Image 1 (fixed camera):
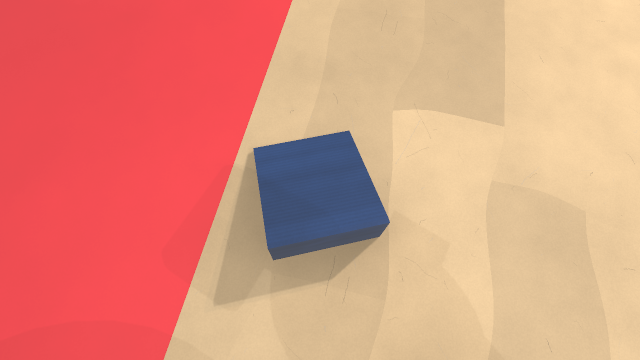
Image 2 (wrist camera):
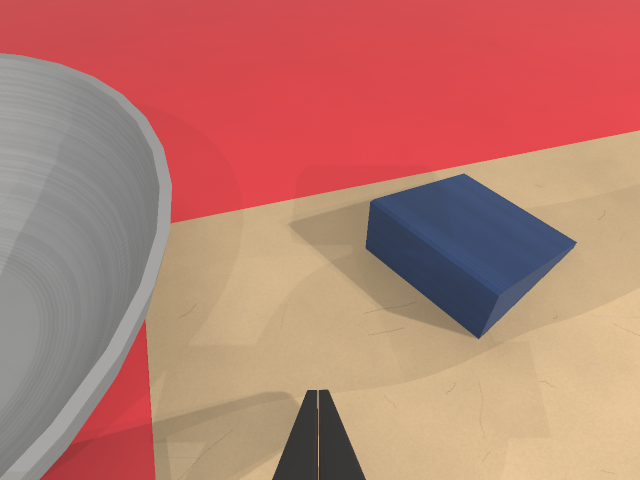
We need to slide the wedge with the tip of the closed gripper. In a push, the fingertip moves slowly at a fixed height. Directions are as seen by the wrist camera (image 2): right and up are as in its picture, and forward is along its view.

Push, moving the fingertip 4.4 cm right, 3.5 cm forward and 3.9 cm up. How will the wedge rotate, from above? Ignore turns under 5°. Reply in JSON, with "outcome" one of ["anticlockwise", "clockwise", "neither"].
{"outcome": "neither"}

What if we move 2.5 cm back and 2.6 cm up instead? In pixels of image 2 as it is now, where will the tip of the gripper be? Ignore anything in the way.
(317, 329)
